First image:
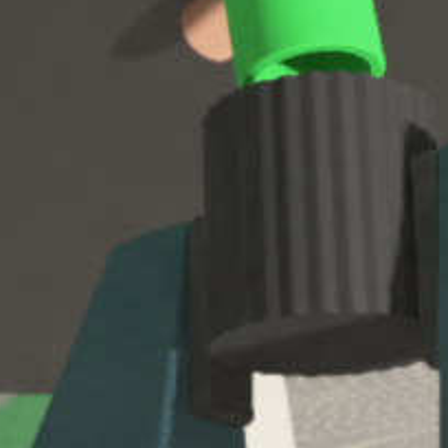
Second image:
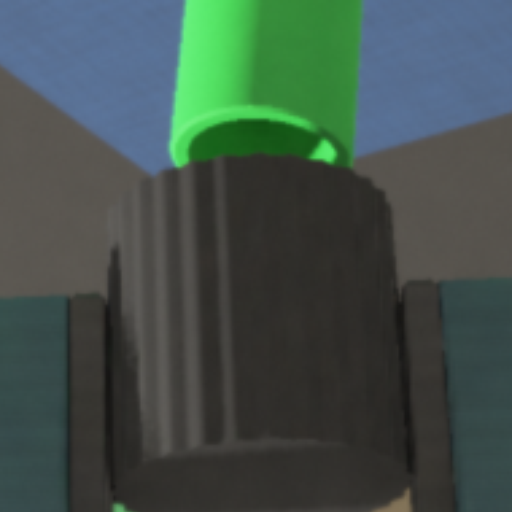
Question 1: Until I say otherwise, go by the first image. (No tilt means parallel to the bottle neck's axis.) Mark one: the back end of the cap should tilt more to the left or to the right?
right
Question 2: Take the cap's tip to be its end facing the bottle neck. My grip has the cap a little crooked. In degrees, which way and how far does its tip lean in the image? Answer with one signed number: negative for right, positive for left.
-7.1°
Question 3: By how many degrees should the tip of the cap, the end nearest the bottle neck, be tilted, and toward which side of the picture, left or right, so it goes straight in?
7.1° to the left
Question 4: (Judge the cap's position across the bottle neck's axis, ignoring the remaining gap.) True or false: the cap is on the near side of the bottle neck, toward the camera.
True
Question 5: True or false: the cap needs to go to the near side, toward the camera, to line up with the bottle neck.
False
